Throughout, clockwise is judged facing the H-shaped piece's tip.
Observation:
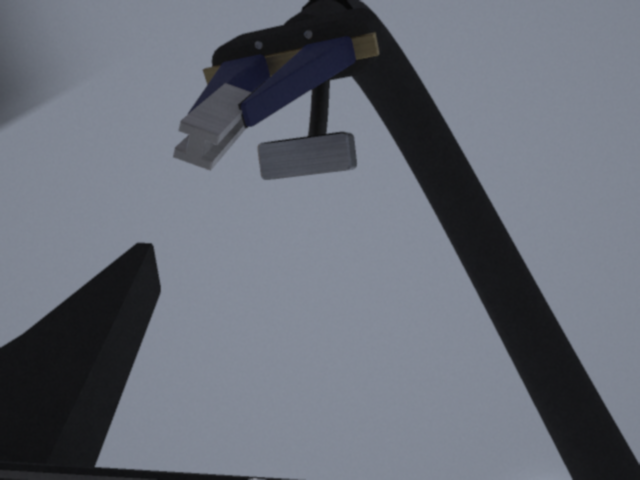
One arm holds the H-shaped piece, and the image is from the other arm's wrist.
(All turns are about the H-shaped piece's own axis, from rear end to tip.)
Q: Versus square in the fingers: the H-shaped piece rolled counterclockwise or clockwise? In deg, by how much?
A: Clockwise, 31°
